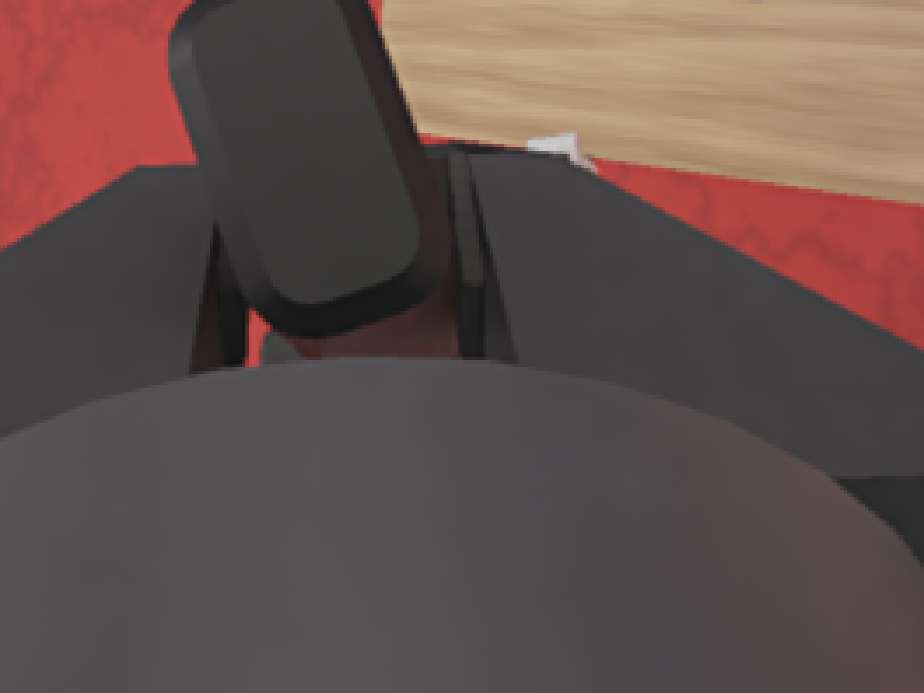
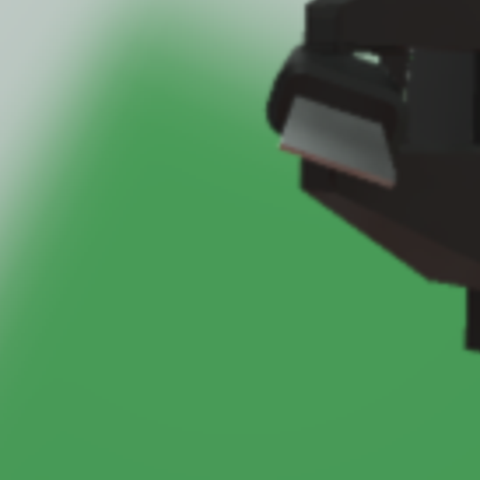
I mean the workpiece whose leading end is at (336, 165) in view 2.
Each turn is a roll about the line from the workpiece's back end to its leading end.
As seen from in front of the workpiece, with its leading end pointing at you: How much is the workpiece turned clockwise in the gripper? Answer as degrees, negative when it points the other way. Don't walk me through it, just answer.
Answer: +17
